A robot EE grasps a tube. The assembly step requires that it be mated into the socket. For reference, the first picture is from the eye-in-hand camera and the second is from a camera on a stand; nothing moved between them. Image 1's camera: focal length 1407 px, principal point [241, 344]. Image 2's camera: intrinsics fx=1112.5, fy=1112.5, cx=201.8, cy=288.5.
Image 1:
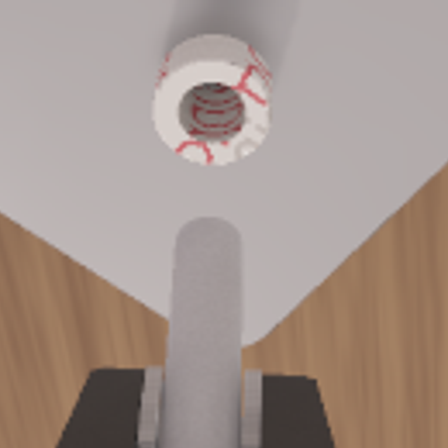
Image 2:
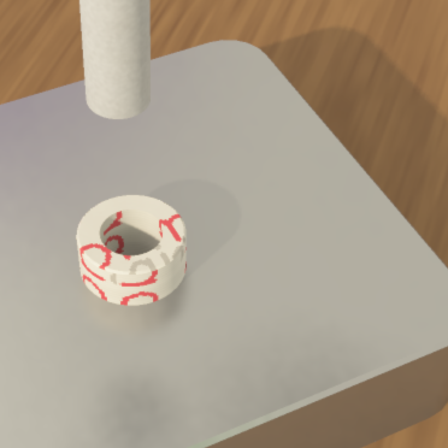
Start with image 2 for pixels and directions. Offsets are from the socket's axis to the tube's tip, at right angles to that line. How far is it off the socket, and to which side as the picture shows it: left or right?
0.9 mm to the left
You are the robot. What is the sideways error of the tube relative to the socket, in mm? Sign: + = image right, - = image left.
-0.9 mm
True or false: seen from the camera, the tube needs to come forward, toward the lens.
False
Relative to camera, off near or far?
Near
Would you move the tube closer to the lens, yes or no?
No
